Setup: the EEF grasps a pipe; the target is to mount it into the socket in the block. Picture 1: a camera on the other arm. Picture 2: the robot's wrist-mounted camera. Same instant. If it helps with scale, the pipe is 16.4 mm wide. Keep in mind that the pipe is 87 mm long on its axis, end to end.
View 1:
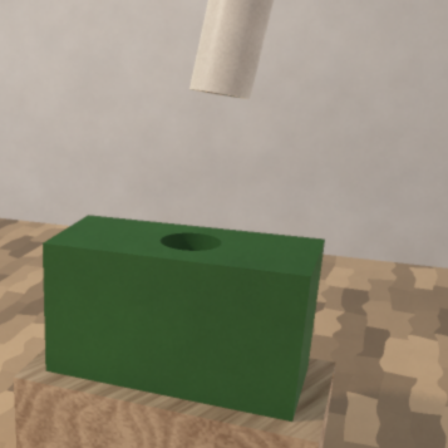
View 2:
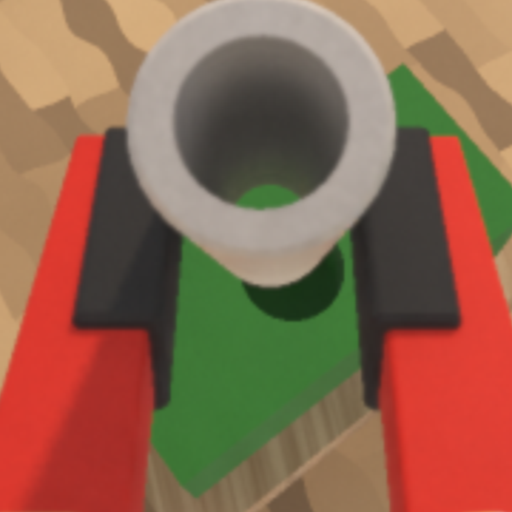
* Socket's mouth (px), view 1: [190, 241]
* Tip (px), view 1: [219, 94]
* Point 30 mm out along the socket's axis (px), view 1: [196, 137]
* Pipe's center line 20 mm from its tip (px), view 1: [237, 15]
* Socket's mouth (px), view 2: [292, 268]
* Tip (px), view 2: [269, 224]
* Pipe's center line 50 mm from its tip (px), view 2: [266, 185]
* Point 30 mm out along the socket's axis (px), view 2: [296, 220]
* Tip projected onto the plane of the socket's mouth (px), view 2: [269, 290]
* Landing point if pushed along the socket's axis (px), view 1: [209, 243]
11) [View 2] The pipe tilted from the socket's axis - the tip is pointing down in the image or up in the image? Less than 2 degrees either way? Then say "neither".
Up
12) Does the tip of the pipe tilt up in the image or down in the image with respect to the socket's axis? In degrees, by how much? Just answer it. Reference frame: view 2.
Up, 11 degrees
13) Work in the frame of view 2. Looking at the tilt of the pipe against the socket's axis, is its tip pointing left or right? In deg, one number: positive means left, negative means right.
-1
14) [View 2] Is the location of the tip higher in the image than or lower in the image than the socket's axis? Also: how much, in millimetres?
Lower, 4 mm
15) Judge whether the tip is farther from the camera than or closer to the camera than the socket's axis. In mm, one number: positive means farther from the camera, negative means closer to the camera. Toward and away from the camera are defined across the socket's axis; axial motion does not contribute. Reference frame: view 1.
-1
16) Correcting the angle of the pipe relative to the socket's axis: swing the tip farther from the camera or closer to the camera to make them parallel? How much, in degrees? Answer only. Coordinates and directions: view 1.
Farther, 7 degrees
